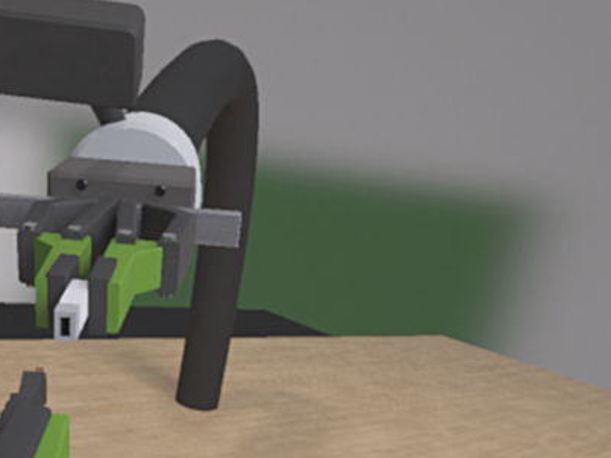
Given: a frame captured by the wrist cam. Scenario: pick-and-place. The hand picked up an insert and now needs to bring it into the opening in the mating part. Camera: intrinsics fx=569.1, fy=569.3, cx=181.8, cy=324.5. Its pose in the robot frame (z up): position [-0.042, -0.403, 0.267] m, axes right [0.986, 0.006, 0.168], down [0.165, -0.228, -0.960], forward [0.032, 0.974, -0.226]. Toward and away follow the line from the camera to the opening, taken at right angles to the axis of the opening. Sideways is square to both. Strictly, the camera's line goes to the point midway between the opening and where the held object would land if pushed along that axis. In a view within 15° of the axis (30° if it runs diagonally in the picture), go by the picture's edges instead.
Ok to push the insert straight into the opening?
Yes. It's lined up and straight, so slide it straight in.
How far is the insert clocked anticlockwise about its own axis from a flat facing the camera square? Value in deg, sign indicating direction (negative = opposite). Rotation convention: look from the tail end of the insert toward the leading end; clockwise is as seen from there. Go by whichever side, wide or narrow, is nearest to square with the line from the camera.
23.9
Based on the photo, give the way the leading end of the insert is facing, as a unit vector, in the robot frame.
[-0.02, 0.98, 0.19]
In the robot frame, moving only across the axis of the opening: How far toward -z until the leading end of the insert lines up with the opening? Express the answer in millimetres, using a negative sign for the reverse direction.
0
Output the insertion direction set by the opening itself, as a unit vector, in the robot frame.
[-0.02, 0.98, 0.19]
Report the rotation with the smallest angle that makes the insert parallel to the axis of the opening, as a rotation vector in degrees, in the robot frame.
[0, 0, 0]
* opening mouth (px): x=65, y=326
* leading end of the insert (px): x=40, y=375
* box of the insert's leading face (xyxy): [36, 366, 44, 384]
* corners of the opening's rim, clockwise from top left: x=60, y=317, x=69, y=318, x=69, y=336, x=60, y=335
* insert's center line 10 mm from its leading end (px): x=28, y=400
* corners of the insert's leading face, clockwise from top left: x=36, y=366, x=44, y=366, x=44, y=384, x=37, y=384
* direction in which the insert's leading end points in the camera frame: [0.02, -0.41, 0.91]
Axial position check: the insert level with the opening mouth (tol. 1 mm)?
no
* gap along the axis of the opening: 25 mm
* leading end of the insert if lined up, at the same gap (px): x=41, y=375
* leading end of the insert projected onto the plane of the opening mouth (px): x=64, y=327
